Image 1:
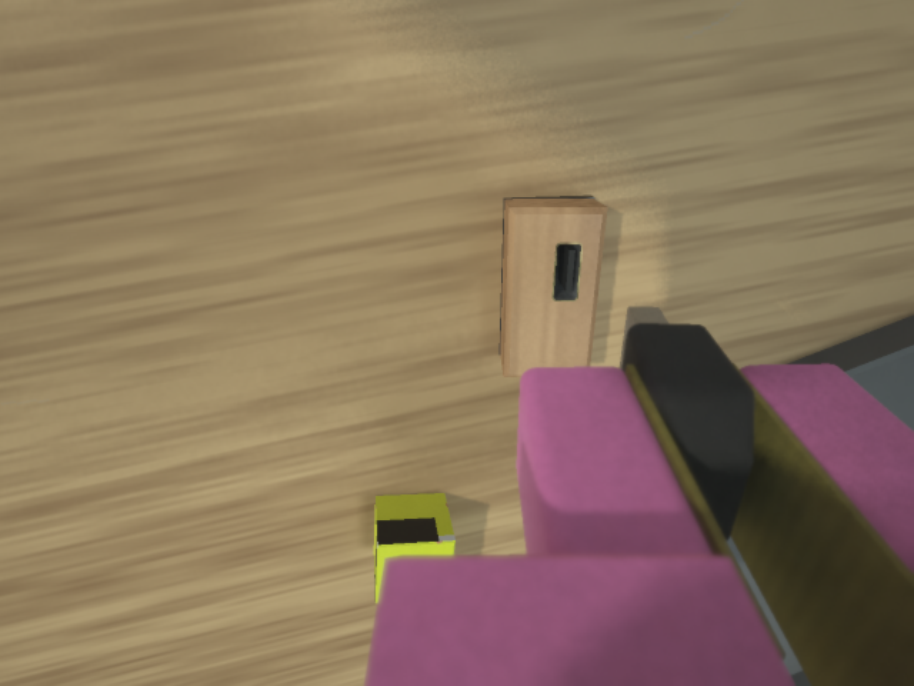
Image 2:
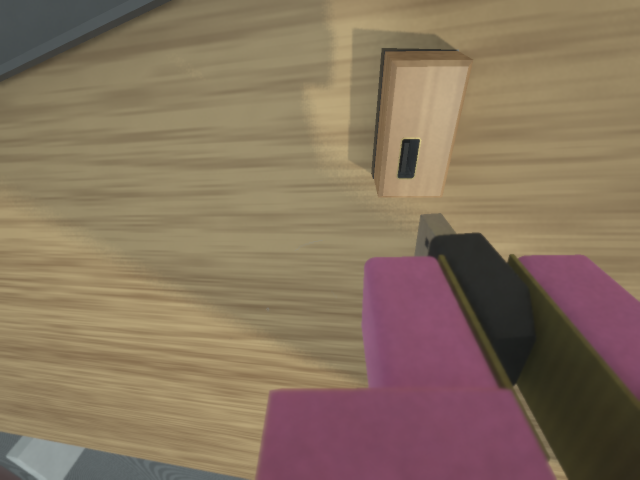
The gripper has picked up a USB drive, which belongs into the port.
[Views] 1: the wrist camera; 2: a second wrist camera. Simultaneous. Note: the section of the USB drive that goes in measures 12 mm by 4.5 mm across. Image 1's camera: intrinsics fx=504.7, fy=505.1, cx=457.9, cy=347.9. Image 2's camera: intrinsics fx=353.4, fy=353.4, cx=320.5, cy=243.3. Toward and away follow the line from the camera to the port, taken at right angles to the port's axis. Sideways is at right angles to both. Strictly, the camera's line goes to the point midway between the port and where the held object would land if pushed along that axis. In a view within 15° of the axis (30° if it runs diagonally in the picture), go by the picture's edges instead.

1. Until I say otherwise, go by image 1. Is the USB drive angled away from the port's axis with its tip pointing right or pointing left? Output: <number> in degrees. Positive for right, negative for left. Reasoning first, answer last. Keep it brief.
Tip at (637, 343)
30 mm back along its center line: (699, 481)
If it were straight, that would be at (734, 466)
The difference has a component of 29.8 px left
At about 10.46 px/mm, that's 29.8 / 10.46 = 2.8 mm
Its back end leans asin(2.8 / 30) = 5° that way, so its tip points right
Answer: +5

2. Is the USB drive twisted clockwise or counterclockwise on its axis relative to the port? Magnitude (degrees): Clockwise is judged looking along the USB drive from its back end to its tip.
1 degree counterclockwise

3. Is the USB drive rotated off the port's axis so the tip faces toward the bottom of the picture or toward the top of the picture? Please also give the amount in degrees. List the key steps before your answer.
Tip at (637, 343)
30 mm back along its center line: (699, 481)
If it were straight, that would be at (734, 466)
The difference has a component of 16.5 px toward the bottom of the picture
At about 8.73 px/mm, that's 16.5 / 8.73 = 1.9 mm
Its back end leans asin(1.9 / 30) = 4° that way, so its tip points toward the top of the picture
Answer: 4 degrees up
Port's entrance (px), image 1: (567, 272)
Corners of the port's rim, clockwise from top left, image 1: (557, 244), (581, 244), (576, 299), (553, 299)
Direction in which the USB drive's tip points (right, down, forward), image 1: [0.11, -0.46, 0.88]
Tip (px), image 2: (426, 237)
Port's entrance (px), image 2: (408, 159)
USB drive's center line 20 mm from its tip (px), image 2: (466, 302)
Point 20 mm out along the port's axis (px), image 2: (422, 191)
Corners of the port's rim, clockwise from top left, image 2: (402, 138), (420, 138), (413, 178), (397, 178)
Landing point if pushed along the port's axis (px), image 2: (397, 159)
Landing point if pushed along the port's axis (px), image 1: (582, 272)
